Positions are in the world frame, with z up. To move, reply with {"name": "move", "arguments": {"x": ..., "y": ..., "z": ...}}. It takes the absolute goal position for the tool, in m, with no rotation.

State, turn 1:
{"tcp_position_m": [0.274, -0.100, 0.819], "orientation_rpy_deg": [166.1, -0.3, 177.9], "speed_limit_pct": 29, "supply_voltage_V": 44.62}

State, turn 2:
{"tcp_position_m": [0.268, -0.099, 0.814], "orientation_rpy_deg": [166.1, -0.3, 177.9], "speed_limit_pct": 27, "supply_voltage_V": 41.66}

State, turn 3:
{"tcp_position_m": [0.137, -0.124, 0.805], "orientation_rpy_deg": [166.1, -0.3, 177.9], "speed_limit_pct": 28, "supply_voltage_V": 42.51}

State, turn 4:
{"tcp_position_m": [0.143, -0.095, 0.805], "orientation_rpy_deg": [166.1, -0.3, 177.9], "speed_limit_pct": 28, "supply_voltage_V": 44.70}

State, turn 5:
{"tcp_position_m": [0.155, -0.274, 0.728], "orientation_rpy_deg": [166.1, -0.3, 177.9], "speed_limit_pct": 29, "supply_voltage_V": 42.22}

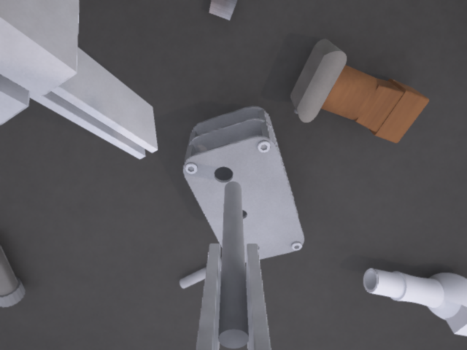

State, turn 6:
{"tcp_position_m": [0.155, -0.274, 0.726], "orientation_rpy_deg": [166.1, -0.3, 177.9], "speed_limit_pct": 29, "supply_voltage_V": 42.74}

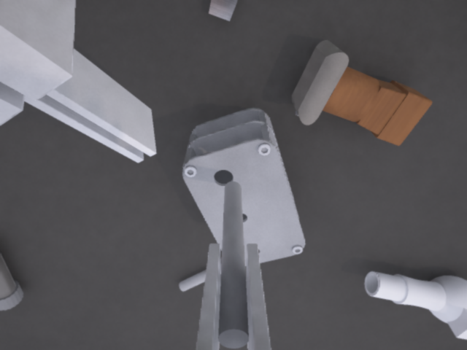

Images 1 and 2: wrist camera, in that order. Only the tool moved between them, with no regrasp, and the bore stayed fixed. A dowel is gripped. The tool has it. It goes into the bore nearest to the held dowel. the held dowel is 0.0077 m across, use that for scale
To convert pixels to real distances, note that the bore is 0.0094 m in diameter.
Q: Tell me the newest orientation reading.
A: [166.1, -0.3, 177.9]
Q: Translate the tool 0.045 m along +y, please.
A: {"name": "move", "arguments": {"x": 0.155, "y": -0.229, "z": 0.726}}
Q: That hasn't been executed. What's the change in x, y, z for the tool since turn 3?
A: [0.018, -0.150, -0.079]
